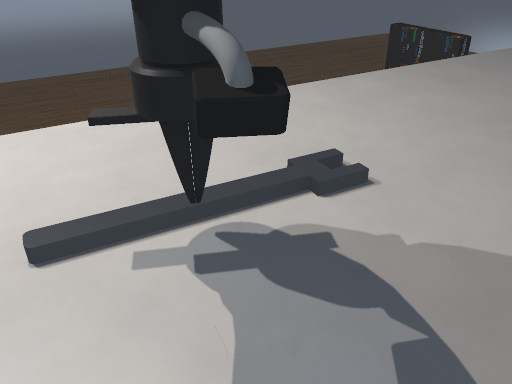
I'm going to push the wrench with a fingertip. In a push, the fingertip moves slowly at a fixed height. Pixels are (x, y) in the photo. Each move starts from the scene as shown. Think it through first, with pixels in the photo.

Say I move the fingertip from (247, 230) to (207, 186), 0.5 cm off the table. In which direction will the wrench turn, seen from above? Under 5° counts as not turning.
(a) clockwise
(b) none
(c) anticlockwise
Center of mass: (226, 196)
Looking along the push, its line passes 0.6 cm left of the center of mass.
Pushing on the left turns it clockwise.
Answer: a

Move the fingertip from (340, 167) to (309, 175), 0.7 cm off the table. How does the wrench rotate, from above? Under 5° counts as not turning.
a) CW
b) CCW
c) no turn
Center of mass: (226, 196)
The line of the push goes through the center of mass.
That leaves almost no lever to turn it.
Answer: c

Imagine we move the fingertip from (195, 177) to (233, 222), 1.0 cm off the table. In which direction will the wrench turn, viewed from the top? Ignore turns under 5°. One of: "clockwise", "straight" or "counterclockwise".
Center of mass: (226, 196)
Looking along the push, its line passes 1.3 cm right of the center of mass.
Pushing on the right turns it counterclockwise.
Answer: counterclockwise

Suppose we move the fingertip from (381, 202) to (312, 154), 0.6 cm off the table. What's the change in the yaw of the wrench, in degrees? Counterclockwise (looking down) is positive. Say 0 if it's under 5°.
Center of mass: (226, 196)
Looking along the push, its line passes 11.0 cm right of the center of mass.
Pushing on the right turns it counterclockwise.
Answer: 22

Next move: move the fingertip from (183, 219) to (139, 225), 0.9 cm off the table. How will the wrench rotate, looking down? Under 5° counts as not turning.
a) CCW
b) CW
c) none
Center of mass: (226, 196)
Looking along the push, its line passes 3.0 cm left of the center of mass.
The fingertip meets that side 77° from head-on, so it slides along it, and the force ends up near the center of mass.
Answer: c
